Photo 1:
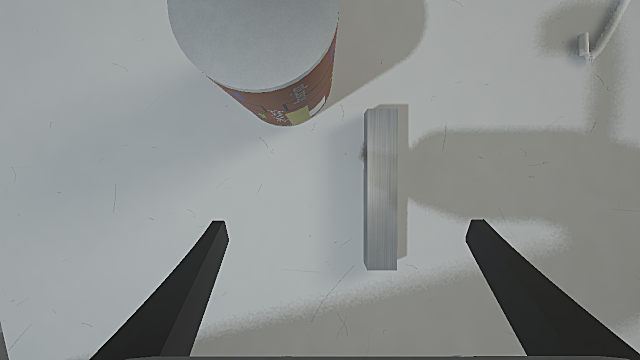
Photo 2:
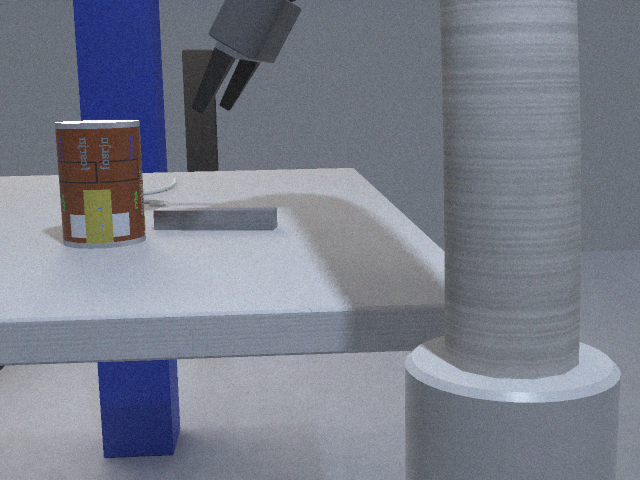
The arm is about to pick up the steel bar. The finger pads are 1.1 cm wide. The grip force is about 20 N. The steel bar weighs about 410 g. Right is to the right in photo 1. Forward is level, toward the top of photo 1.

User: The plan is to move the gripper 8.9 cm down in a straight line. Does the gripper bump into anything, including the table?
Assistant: No
